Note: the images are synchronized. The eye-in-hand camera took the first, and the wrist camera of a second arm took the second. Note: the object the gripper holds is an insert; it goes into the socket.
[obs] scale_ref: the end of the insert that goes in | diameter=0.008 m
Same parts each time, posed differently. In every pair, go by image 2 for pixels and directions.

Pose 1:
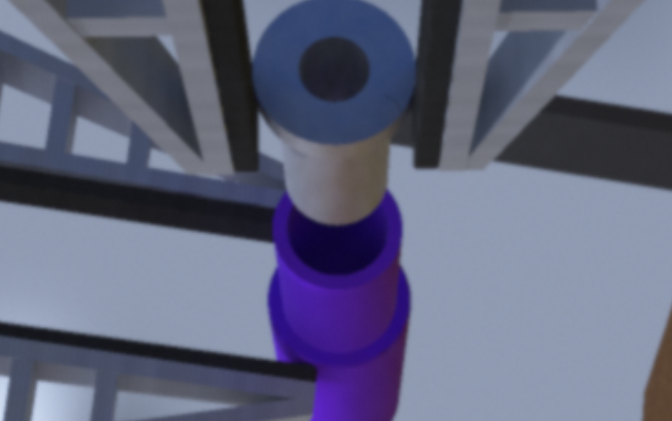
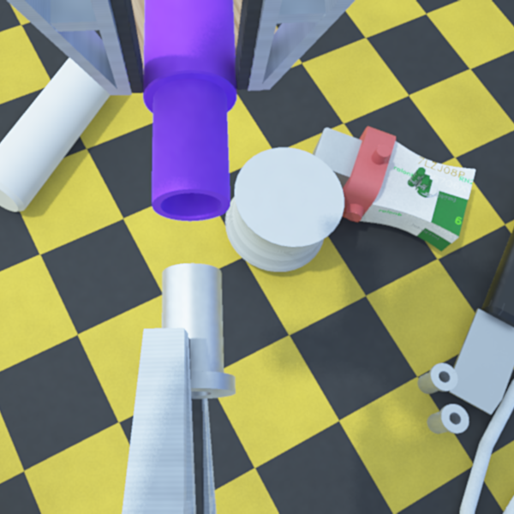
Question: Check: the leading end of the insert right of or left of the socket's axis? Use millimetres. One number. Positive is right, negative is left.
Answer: 0.0
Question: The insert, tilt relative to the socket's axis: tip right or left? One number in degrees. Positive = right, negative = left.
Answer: 0.0
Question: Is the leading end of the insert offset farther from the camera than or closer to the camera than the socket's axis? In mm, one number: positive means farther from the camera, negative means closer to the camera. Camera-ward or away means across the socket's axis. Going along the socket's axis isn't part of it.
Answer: 0.0

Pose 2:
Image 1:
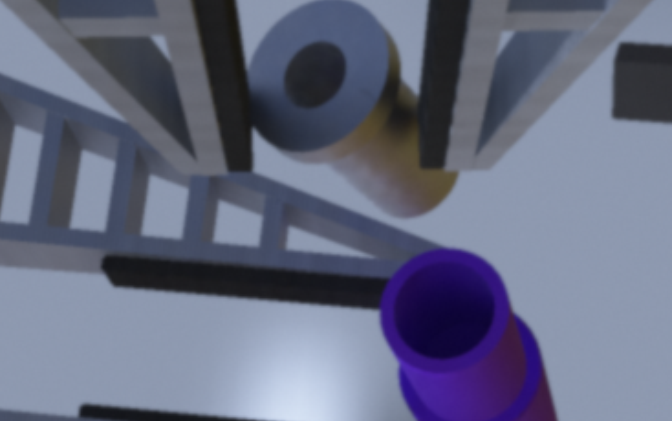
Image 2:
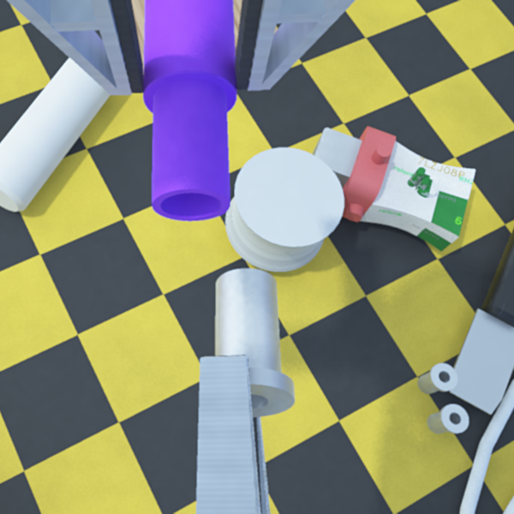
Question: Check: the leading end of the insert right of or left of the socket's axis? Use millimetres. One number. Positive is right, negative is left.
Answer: 7.2
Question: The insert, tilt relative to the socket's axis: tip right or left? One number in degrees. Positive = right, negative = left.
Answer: 1.5
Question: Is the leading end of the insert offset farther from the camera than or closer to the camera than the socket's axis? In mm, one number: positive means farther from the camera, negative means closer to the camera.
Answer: -1.1
